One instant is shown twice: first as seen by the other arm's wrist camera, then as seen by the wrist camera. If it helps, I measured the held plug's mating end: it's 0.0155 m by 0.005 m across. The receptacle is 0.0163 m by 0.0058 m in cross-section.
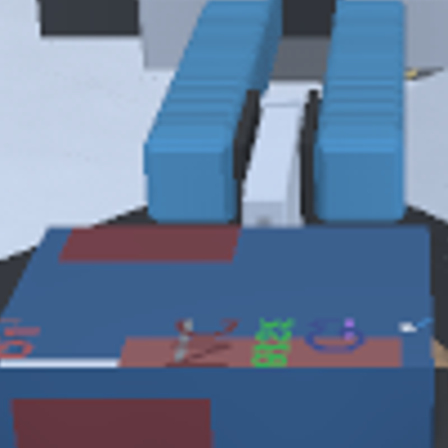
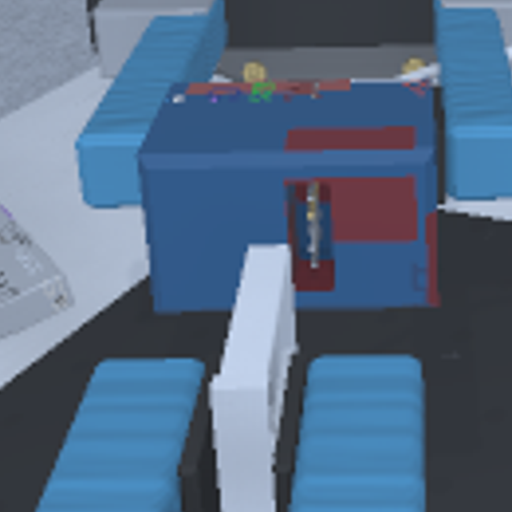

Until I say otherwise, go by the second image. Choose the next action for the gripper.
Shift the held plug 3 mm right and 1 mm toward the camera. Then guide it straight in.
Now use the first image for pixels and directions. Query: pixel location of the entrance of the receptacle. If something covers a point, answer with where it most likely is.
(219, 319)
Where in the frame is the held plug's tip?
(266, 260)
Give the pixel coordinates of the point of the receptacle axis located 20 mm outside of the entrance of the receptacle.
(240, 230)
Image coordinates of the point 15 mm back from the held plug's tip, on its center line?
(276, 201)
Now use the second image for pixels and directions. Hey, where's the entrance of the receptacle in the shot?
(310, 238)
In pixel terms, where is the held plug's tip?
(273, 300)
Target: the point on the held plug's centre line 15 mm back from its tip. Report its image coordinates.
(260, 374)
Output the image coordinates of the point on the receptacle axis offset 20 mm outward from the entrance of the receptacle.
(298, 321)
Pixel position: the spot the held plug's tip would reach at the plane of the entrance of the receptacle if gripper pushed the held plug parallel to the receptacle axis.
(283, 243)
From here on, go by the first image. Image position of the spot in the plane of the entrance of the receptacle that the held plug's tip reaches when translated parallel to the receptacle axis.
(253, 325)
